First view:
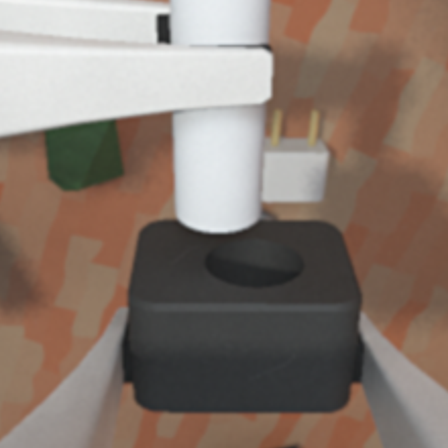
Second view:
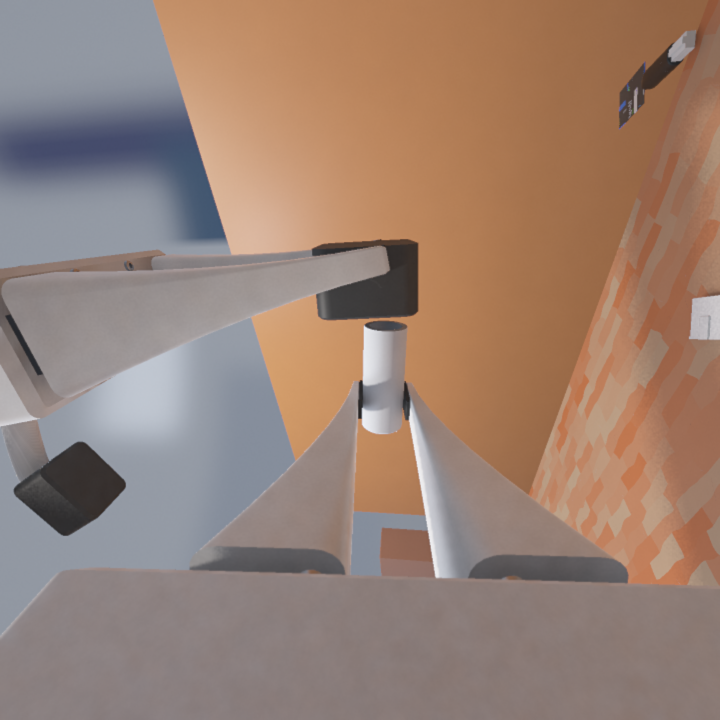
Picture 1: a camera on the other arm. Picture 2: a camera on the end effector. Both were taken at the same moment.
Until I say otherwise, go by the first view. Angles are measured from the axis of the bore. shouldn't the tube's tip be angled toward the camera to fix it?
yes
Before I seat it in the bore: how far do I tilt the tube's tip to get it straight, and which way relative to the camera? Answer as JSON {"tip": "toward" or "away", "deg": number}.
{"tip": "toward", "deg": 3.9}
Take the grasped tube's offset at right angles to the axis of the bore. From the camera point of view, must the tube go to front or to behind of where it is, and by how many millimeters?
To front, 9.4 mm
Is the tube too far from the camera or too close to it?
Too far from the camera, by 9.4 mm.
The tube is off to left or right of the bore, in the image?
Left
